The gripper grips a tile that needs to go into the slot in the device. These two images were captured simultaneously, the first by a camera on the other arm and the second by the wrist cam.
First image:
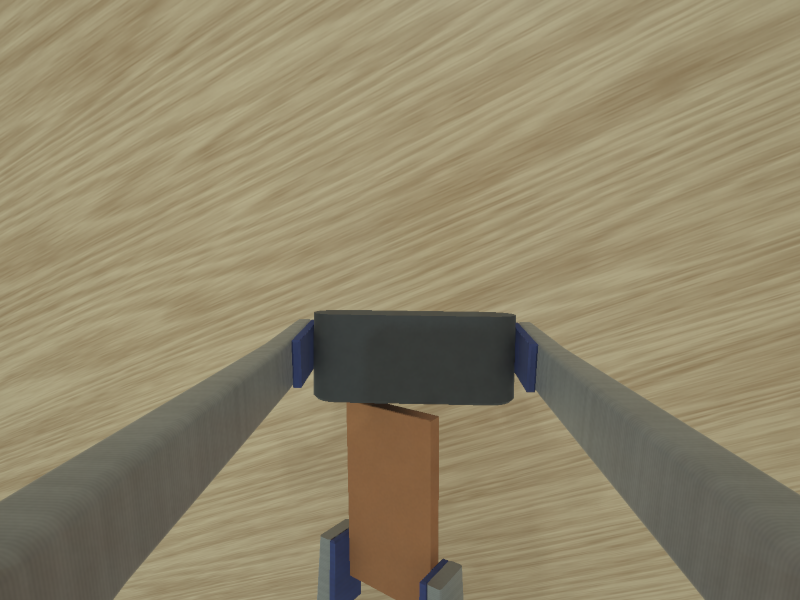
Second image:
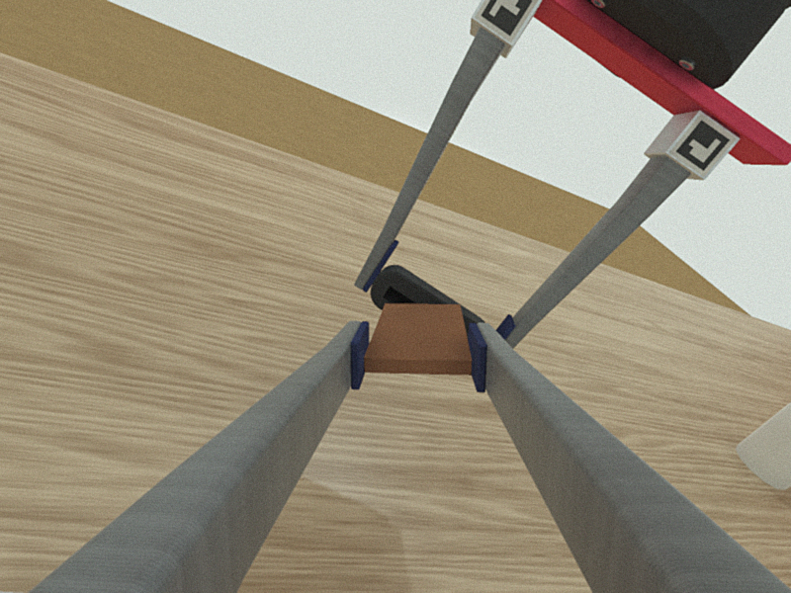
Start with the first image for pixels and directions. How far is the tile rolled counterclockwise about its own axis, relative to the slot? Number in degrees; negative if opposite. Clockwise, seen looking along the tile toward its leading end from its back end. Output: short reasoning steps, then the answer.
Across its leading end, its midline runs from (351, 397) to (434, 418)
Matched to the slot, that would run from (338, 407) to (442, 407)
So it's rolled about 33° counterclockwise
Final answer: 33

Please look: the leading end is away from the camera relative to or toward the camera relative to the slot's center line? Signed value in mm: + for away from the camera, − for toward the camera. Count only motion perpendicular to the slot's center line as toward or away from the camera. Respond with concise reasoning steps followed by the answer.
The first image: leading end at (390, 407), slot at (389, 395)
The second image: leading end at (422, 309), slot at (418, 312)
Let g be the gap along the axis, d the offset away from the first image's camera, and s the offset to the right in the first image
s ≈ 0.3 mm
In the first image it looks 3.3 mm out along the axis: 0.97 g - 0.25 d = 3.3
In the second image it looks -1.3 mm out along the axis: 0.21 g + 0.8 d + 0.56 s = -1.3
Solving: g = 2.7 mm, d = -2.6 mm
Final answer: -2.6

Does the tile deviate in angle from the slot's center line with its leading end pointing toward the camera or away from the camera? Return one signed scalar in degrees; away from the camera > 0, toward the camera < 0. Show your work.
Leading end at (390, 407)
50 mm back along its center line: (391, 570)
If it were straight, that would be at (388, 578)
The difference has a component of 8.1 px away from the camera
At about 2.21 px/mm, that's 8.1 / 2.21 = 3.7 mm
Its back end leans asin(3.7 / 50) = 4° that way, so its leading end points toward the camera
Final answer: -4

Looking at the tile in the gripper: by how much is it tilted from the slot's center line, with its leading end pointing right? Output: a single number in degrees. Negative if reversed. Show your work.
Leading end at (390, 407)
50 mm back along its center line: (391, 570)
If it were straight, that would be at (388, 578)
The difference has a component of 3.3 px right
At about 3.43 px/mm, that's 3.3 / 3.43 = 1.0 mm
Its back end leans asin(1.0 / 50) = 1° that way, so its leading end points left
Final answer: -1
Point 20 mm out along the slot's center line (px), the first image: (388, 463)
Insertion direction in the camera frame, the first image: [0.01, -1.00, -0.05]
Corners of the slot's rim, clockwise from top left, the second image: (389, 286), (453, 327), (445, 338), (382, 297)
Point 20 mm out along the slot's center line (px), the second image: (417, 324)
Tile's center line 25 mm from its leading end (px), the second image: (420, 329)
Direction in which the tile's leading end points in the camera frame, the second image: [0.08, -0.25, 0.97]
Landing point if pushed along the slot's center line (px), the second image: (422, 307)
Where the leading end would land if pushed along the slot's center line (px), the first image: (390, 397)
